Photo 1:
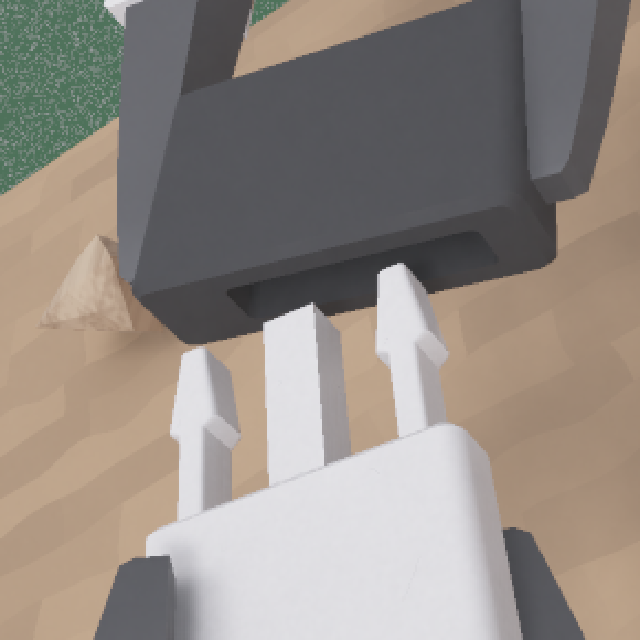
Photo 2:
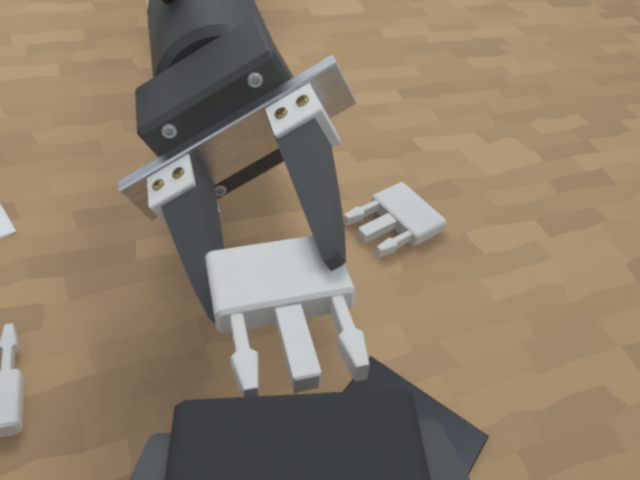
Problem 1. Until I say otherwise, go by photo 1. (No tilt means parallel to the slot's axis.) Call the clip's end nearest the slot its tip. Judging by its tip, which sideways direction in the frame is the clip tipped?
Left
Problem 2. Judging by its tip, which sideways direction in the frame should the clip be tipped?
Right
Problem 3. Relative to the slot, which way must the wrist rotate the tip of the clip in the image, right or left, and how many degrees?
Right, 9 degrees
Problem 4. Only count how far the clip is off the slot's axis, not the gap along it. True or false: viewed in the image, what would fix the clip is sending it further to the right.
True
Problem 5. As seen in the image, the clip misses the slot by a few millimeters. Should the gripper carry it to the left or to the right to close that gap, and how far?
To the right, 5.7 mm
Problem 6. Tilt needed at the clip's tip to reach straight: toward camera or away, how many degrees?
Toward, 6°
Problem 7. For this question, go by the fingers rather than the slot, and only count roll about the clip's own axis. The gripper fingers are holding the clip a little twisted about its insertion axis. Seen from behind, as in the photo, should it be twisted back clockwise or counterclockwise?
Clockwise
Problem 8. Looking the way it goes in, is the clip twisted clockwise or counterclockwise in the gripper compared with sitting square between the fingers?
It's twisted counterclockwise in the gripper.
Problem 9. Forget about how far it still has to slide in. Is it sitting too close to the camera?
No
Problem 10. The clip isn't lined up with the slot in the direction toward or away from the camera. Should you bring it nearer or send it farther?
Nearer
